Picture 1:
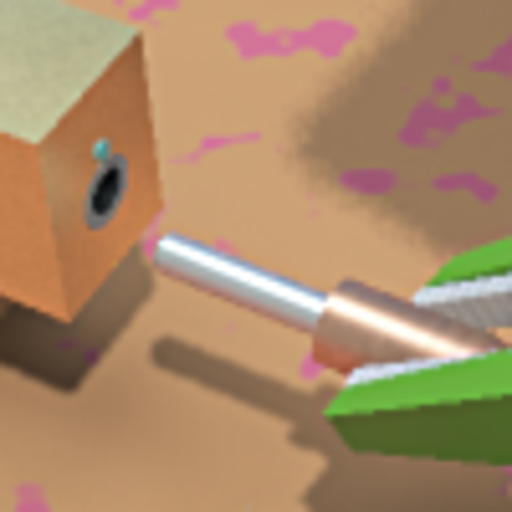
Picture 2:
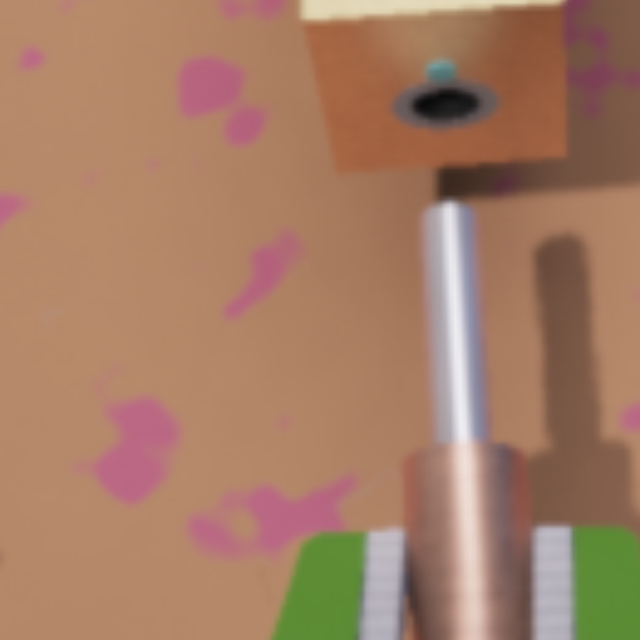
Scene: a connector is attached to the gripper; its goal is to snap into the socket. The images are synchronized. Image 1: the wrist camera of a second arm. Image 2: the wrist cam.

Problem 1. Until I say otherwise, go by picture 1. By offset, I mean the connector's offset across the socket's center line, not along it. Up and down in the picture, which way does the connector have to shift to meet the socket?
Up

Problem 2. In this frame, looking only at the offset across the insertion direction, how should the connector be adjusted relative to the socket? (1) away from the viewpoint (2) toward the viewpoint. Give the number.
2

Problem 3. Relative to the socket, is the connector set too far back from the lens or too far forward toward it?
Too far back from the lens, 3.5 mm.

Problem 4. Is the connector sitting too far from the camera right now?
Yes
